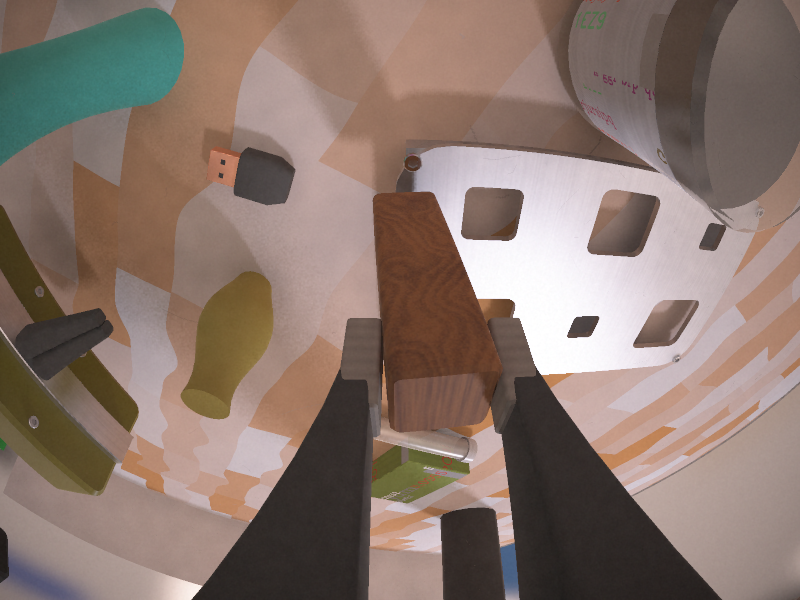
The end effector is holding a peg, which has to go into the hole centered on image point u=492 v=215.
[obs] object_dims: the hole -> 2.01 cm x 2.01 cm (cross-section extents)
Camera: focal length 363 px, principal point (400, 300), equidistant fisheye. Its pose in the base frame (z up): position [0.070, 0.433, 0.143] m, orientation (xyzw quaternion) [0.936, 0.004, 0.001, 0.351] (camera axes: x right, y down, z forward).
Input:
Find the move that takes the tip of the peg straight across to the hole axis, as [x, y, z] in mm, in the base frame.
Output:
[29.8, -3.2, 0.0]
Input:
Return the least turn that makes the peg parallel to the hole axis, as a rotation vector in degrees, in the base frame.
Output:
[0, -5, 0]
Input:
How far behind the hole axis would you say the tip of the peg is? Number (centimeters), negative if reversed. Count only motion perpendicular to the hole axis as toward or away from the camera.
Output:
-1.2
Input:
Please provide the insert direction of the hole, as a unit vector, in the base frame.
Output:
[0.00, 0.00, -1.00]
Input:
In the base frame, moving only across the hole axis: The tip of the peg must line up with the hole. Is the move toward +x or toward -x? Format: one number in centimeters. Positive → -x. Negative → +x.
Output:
-3.0
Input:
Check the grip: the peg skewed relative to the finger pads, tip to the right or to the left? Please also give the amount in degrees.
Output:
Left, 5.4 degrees
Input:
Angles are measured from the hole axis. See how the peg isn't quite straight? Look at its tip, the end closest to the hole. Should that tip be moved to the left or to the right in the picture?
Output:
Right
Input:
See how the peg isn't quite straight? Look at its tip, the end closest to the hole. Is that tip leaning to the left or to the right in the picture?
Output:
Left
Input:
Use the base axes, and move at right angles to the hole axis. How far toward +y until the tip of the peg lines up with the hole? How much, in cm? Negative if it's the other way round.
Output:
-0.3
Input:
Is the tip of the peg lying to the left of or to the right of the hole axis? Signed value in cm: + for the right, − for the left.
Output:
-2.8
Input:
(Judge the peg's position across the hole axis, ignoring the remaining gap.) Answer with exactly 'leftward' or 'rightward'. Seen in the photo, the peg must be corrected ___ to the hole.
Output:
rightward
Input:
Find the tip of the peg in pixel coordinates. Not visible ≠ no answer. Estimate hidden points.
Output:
(403, 218)
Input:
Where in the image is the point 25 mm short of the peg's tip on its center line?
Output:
(414, 266)
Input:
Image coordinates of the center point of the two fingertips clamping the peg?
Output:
(433, 336)
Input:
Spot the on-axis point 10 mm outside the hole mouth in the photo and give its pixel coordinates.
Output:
(498, 229)
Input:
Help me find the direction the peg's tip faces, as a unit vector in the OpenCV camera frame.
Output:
[-0.09, -0.65, 0.75]
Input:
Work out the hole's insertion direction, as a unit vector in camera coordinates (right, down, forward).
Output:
[0.00, -0.66, 0.75]
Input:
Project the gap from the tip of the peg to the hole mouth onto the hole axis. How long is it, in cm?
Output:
1.0 cm
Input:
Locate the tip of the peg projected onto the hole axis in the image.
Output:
(499, 230)
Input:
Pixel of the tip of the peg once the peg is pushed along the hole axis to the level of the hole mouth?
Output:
(403, 203)
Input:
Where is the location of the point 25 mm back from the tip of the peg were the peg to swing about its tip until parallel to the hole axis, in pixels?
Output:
(404, 267)
